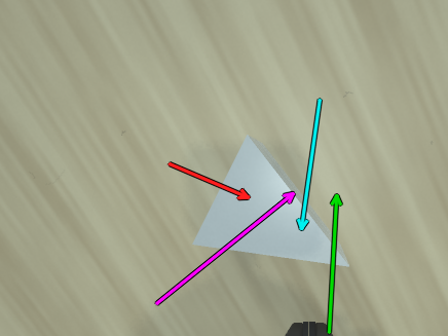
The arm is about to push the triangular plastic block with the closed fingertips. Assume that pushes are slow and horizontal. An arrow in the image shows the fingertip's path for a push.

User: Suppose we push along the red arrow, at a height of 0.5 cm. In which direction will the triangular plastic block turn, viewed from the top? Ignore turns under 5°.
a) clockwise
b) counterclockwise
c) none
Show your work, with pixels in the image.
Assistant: The push goes from (169, 164) to (247, 197).
In the image, it goes mostly right.
The center of mass is at (269, 211). Projected to the push's height, it's at (273, 207).
The push's line passes through the center of mass.
Pushing right, through the center of mass, slides it with almost no turn.
Answer: c
